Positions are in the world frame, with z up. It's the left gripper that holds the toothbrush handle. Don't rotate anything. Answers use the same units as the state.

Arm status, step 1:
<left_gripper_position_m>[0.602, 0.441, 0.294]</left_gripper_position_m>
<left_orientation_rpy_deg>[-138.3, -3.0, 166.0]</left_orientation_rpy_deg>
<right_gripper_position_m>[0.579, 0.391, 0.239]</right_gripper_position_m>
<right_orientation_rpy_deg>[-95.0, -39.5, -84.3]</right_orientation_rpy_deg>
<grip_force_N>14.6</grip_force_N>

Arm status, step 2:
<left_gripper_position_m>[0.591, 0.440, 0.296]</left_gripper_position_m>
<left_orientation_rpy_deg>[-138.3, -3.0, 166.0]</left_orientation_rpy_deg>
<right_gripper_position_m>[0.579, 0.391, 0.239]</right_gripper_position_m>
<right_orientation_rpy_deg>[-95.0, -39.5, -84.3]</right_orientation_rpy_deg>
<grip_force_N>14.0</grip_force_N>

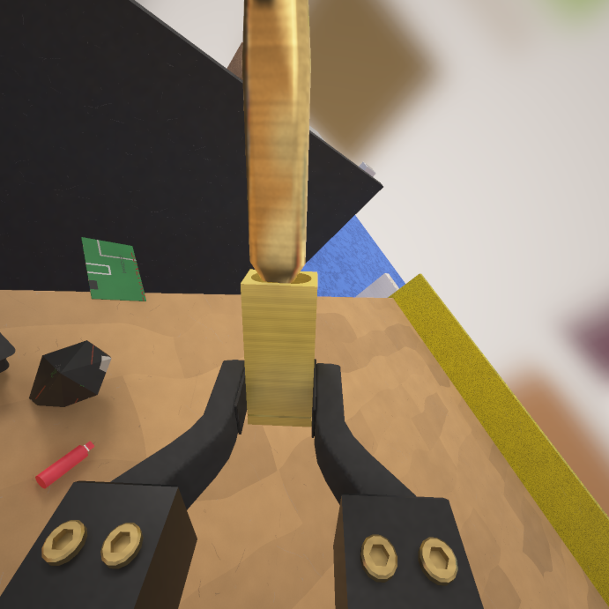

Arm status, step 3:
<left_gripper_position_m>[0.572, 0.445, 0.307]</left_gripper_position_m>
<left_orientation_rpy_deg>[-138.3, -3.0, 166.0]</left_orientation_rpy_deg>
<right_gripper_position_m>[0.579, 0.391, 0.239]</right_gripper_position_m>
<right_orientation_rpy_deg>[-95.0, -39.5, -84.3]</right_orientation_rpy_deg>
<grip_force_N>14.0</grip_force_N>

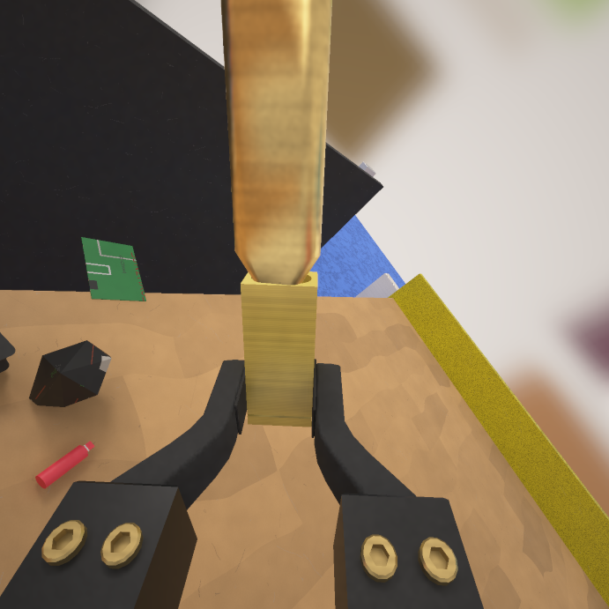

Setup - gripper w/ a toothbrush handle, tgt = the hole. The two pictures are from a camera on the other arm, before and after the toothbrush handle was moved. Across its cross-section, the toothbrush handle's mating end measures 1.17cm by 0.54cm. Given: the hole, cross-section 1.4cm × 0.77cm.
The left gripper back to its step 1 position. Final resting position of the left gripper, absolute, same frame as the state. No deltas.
[0.602, 0.441, 0.294]
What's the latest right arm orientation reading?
[-95.0, -39.5, -84.3]
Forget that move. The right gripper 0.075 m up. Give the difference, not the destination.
[0.000, 0.000, 0.075]
